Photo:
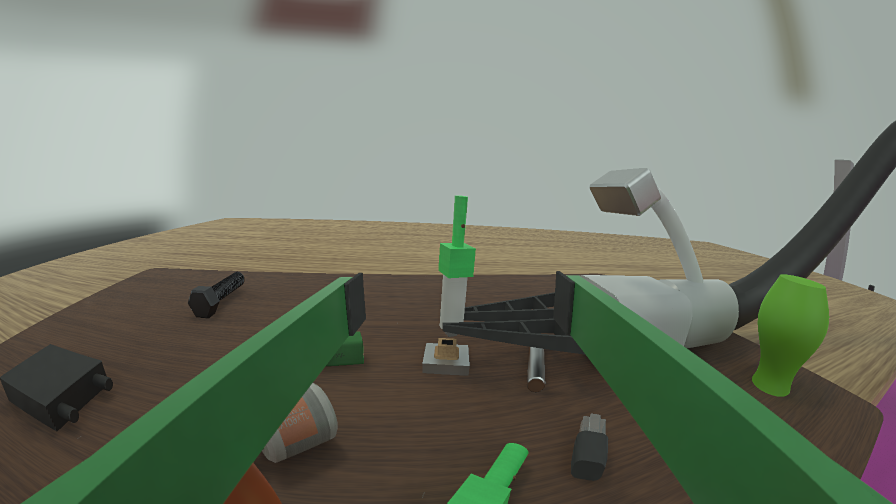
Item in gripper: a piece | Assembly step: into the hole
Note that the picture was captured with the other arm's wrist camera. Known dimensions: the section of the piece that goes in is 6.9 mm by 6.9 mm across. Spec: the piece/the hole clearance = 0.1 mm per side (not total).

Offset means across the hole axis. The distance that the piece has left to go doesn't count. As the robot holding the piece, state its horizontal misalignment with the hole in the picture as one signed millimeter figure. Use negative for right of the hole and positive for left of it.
-1.7 mm
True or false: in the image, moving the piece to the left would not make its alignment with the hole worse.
True
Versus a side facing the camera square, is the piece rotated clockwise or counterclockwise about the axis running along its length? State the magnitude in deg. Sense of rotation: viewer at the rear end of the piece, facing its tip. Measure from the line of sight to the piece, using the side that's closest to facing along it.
Can't tell exactly from this view: somewhere between 14° counterclockwise and 56° counterclockwise. A closer look or another angle would help.
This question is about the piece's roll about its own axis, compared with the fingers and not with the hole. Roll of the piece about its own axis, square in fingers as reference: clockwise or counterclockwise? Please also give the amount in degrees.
Can't tell exactly from this view: somewhere between 10° counterclockwise and 51° counterclockwise. A closer look or another angle would help.
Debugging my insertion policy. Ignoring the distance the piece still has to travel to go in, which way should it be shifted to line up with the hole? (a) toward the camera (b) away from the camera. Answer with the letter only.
b
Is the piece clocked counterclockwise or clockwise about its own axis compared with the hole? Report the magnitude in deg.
Unclear from this view: somewhere between 3° clockwise and 39° counterclockwise. A closer look or another angle would help.
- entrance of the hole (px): [447, 342]
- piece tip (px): [450, 334]
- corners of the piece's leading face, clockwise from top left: [445, 333], [452, 332], [456, 335], [448, 337]
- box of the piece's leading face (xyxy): [445, 332, 456, 337]
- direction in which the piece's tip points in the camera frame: [-0.07, 0.97, 0.22]
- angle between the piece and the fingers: 90°
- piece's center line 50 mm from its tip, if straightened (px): [455, 255]
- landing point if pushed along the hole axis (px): [450, 344]
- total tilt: 2°
